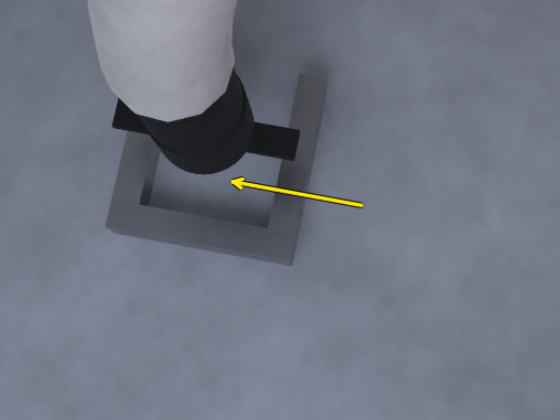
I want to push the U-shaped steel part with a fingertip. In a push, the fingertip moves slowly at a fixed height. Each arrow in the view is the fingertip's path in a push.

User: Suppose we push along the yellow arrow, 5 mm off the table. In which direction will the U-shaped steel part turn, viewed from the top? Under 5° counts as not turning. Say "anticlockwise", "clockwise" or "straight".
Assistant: straight
